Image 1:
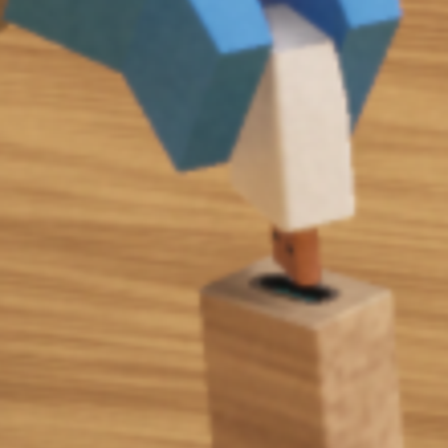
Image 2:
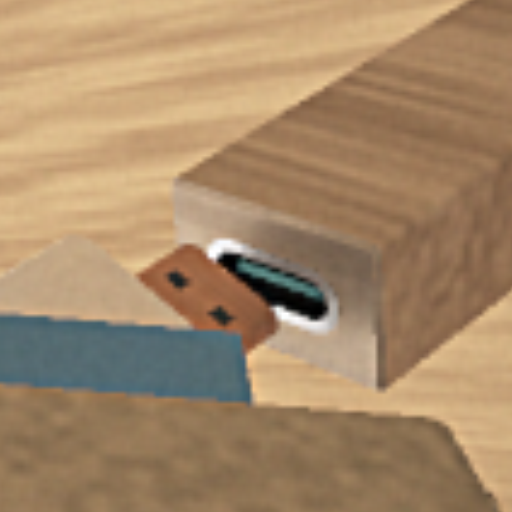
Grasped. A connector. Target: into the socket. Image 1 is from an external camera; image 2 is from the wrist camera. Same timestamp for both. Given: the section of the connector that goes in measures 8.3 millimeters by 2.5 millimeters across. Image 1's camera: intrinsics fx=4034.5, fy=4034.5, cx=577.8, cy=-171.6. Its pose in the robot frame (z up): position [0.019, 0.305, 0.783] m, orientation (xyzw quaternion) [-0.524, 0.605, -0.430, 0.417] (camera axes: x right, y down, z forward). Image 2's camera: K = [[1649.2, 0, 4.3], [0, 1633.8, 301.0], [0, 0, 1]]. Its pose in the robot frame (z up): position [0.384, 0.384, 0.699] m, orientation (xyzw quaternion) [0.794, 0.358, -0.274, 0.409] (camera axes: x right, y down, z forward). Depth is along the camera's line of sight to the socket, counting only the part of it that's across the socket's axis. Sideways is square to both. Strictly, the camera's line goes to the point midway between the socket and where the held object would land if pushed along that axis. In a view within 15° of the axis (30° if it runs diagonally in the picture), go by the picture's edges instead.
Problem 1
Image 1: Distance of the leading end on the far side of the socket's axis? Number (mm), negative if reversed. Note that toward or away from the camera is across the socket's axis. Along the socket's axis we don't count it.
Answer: -1

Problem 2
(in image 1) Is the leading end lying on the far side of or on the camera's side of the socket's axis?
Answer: Camera's side

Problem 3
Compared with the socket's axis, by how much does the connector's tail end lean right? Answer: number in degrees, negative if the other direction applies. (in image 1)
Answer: 0

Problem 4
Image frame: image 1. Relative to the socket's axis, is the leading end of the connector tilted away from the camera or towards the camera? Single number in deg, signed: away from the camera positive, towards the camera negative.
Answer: 0

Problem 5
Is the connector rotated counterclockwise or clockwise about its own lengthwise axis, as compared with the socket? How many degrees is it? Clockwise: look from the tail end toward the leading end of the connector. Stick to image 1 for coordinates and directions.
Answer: Clockwise, 24 degrees

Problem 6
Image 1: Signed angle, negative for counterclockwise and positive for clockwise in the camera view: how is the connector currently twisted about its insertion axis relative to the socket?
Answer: 24°
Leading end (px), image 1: (297, 271)
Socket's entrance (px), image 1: (294, 288)
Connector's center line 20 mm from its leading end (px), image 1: (281, 73)
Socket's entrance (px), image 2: (271, 285)
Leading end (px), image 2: (230, 286)
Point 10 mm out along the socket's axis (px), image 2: (162, 360)
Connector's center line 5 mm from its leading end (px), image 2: (176, 323)
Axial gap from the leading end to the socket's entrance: 2 mm
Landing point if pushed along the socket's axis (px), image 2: (254, 270)
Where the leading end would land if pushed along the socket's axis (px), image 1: (299, 293)

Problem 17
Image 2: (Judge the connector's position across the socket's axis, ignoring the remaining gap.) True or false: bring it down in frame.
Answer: True
